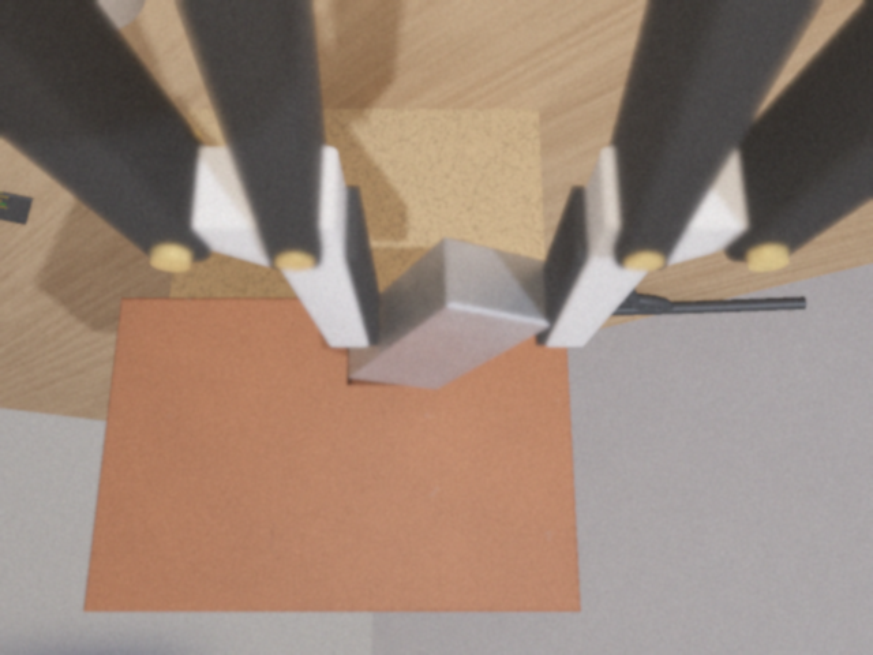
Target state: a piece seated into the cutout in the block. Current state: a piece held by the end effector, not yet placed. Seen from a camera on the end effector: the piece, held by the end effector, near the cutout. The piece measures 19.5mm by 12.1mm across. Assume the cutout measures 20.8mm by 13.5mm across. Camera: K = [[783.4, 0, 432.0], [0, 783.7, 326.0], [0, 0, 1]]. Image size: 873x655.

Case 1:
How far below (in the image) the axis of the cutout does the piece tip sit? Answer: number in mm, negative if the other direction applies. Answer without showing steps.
2.2
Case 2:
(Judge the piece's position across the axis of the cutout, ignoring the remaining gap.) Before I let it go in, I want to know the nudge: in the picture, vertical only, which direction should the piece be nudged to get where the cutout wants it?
Up
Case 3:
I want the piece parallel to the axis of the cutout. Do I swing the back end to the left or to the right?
left
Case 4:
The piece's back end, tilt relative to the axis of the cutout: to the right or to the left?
right
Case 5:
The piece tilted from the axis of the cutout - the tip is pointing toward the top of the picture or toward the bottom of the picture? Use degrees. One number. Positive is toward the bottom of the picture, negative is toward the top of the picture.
5
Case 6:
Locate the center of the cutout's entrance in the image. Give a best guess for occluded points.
[396, 354]
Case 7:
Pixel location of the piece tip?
[392, 356]
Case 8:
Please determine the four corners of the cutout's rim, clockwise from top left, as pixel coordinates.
[348, 324], [444, 324], [444, 385], [346, 385]
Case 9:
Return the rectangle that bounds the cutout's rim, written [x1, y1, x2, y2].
[346, 324, 444, 385]
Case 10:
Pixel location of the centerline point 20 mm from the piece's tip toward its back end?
[439, 323]
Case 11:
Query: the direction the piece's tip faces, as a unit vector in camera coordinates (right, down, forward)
[-0.47, 0.33, 0.82]
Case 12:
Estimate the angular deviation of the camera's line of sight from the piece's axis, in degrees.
31°
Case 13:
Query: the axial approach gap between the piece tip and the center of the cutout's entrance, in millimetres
6.8 mm
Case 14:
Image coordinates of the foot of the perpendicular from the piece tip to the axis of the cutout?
[394, 345]
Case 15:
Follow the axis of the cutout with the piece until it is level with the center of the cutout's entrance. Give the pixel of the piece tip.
[394, 364]
